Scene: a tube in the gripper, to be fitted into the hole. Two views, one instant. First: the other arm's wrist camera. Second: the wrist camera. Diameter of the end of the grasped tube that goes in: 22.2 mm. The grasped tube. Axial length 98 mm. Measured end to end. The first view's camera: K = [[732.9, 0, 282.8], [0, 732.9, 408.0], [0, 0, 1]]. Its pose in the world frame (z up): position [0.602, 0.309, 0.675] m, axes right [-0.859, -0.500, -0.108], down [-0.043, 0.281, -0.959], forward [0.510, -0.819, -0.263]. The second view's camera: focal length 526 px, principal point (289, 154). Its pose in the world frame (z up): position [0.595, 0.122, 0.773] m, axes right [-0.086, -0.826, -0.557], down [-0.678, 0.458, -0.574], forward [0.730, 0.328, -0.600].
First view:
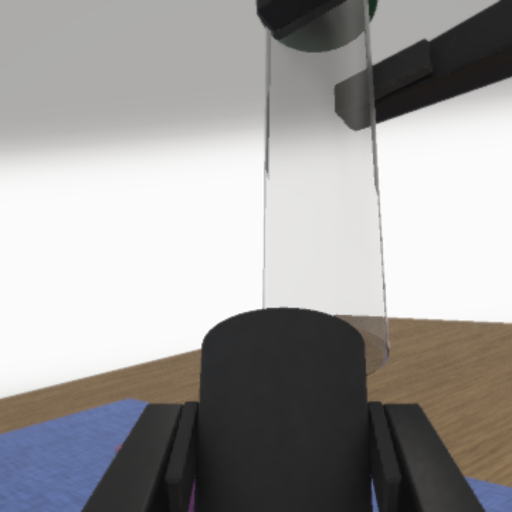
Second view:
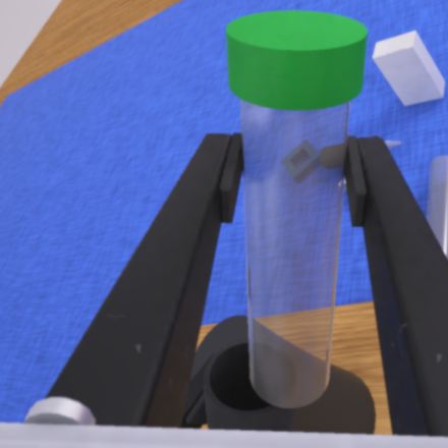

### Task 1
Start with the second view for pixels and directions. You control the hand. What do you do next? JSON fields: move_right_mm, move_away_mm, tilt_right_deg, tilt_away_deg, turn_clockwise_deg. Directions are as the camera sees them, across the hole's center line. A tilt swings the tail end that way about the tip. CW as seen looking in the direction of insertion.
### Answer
{"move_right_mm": -11.2, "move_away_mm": 1.8, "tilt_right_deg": 0, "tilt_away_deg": 0, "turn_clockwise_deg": 0}
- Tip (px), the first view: (325, 361)
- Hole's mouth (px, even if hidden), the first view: (283, 347)
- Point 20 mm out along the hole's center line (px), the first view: (283, 244)
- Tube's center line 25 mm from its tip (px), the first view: (322, 240)
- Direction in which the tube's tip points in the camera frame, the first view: [0.00, 0.92, -0.38]
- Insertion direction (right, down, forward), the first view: [0.00, 0.92, -0.39]
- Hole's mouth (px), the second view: (249, 374)
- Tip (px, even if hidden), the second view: (289, 374)
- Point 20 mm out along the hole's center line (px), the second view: (248, 324)
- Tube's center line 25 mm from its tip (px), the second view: (290, 309)
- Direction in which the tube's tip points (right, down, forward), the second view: [-0.01, 0.87, 0.49]
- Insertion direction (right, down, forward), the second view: [-0.02, 0.87, 0.49]
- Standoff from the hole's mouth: 1.8 mm
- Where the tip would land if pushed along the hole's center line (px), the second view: (289, 379)
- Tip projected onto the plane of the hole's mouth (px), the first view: (325, 370)
